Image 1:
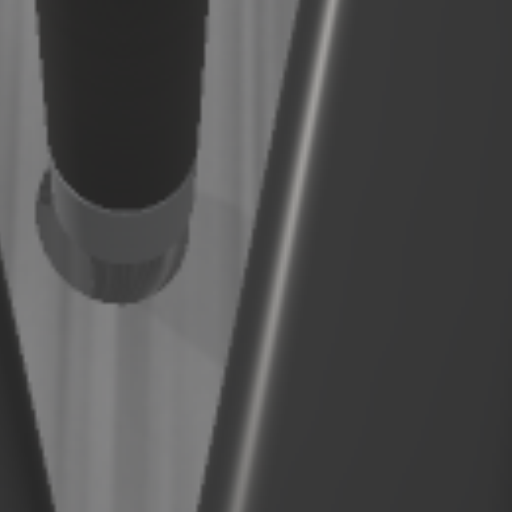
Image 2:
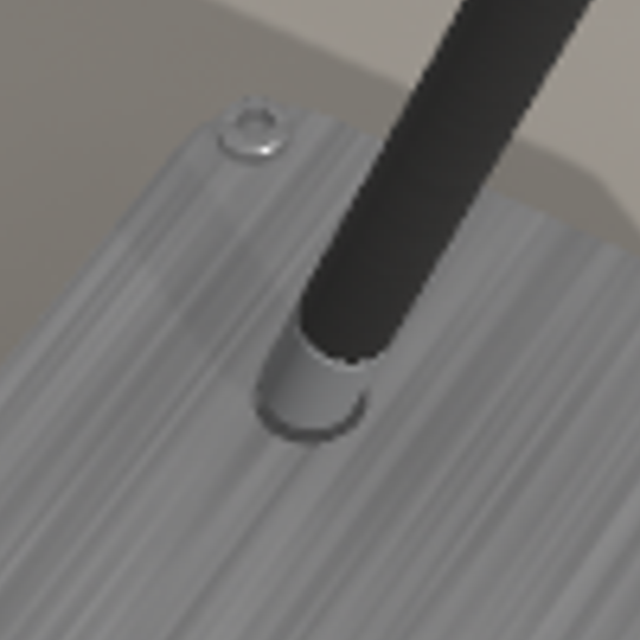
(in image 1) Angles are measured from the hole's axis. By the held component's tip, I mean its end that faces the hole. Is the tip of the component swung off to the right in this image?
Yes.
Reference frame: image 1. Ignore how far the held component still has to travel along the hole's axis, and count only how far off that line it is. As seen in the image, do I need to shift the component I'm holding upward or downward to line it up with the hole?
downward
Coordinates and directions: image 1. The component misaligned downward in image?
No
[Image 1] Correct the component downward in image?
Yes
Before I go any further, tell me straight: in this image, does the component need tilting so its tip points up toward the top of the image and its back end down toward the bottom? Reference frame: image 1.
Yes
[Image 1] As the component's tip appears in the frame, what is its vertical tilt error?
Tip tilted down
